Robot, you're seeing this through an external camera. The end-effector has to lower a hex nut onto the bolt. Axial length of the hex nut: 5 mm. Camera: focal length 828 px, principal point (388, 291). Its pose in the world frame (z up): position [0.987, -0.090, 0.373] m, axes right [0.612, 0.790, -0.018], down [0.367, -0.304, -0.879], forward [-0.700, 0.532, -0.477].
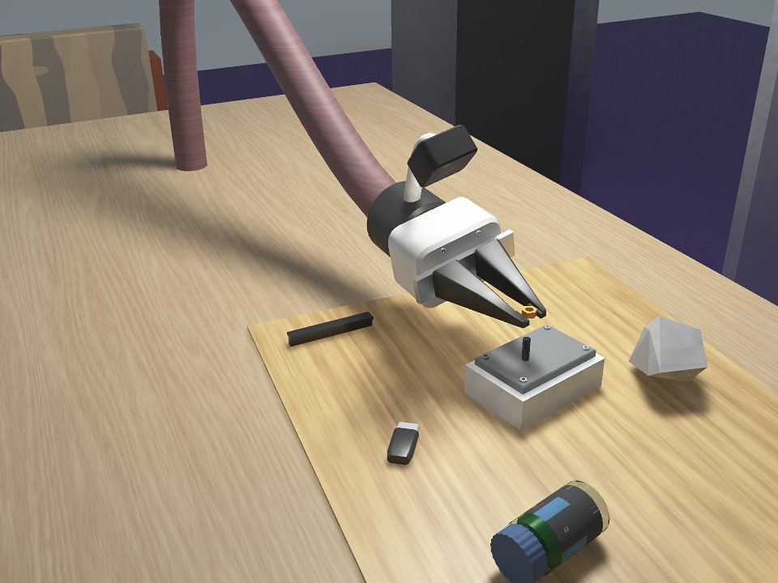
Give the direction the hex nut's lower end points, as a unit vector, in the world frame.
[0.00, 0.01, -1.00]
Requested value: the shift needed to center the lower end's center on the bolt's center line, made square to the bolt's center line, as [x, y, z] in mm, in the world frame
[-0.7, 0.0, 0.0]
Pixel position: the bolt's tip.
(526, 338)
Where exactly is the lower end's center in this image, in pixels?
(529, 315)
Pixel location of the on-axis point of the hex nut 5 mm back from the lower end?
(529, 309)
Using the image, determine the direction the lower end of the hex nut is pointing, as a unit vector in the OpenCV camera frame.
[0.02, 0.88, 0.48]
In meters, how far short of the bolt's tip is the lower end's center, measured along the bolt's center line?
0.0198 m
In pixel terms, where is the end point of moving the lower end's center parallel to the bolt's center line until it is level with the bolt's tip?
(527, 338)
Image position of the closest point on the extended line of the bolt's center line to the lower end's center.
(528, 315)
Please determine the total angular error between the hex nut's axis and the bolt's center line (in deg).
0°
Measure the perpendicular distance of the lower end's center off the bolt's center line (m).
0.0007 m
